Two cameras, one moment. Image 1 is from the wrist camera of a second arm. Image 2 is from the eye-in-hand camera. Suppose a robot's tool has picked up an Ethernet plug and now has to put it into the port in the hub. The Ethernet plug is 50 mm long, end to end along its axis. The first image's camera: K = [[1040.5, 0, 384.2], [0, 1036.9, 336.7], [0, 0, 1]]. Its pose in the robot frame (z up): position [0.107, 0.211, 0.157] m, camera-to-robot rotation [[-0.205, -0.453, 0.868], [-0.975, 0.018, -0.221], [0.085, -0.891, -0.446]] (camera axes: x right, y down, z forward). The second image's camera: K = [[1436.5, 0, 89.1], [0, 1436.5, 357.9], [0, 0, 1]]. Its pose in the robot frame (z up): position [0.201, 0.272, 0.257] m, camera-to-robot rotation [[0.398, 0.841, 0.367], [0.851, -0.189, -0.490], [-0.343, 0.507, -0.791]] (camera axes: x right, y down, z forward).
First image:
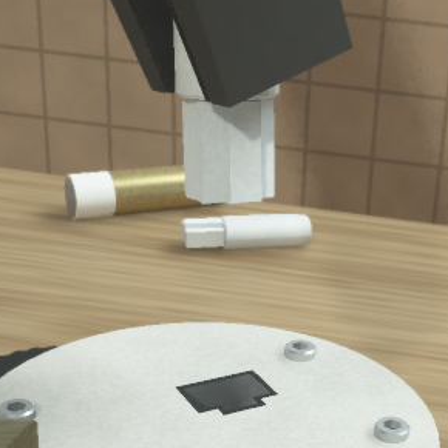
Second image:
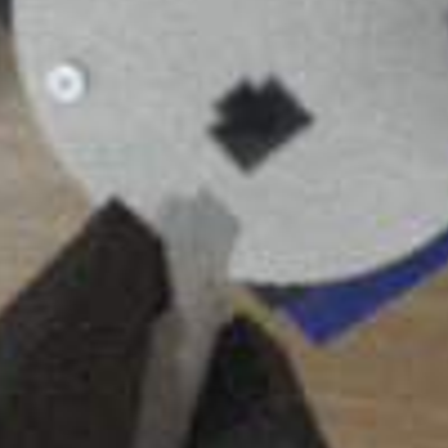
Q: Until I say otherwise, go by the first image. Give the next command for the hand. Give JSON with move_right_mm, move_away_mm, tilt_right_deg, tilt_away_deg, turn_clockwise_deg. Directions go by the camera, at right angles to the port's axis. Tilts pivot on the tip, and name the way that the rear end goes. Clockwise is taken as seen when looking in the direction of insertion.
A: {"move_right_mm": 0.1, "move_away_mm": 0.1, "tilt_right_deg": 2, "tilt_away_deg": -9, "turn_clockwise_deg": 0}
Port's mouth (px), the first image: (226, 390)
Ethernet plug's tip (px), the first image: (229, 197)
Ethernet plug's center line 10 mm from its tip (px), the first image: (228, 130)
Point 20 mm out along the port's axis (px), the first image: (229, 280)
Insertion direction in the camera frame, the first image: [-0.08, 0.89, 0.45]
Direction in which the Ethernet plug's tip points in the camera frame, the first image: [-0.03, 0.95, 0.31]
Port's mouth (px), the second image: (259, 125)
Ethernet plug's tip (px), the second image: (191, 228)
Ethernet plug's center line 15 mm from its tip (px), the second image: (165, 300)
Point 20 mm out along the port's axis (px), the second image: (221, 183)
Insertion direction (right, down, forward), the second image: [0.34, -0.51, 0.79]
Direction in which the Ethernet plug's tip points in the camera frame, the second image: [0.26, -0.63, 0.74]
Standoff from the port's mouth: 3.4 cm
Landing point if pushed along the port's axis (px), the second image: (259, 125)
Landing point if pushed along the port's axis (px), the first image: (226, 391)
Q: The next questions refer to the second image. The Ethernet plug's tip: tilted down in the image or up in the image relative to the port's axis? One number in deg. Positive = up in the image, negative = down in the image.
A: +7
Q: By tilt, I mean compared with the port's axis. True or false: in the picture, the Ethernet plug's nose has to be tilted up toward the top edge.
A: False
